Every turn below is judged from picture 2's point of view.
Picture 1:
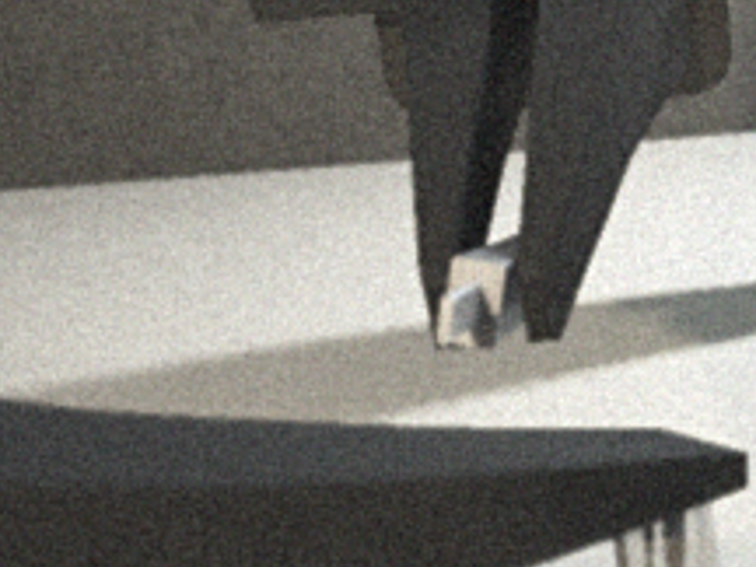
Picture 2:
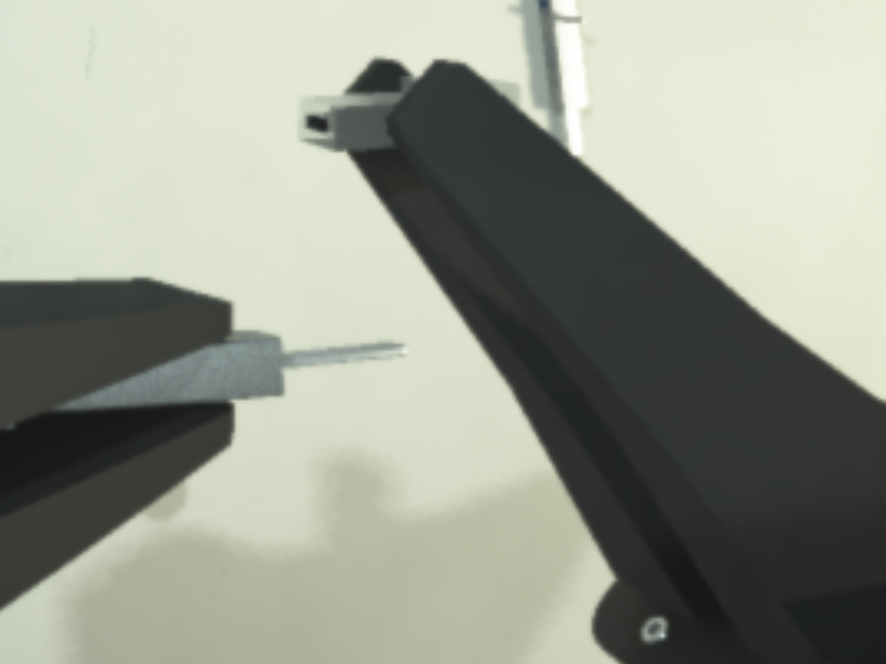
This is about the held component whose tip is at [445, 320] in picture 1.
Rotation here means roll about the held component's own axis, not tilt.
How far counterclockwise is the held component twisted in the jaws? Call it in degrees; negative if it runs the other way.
14
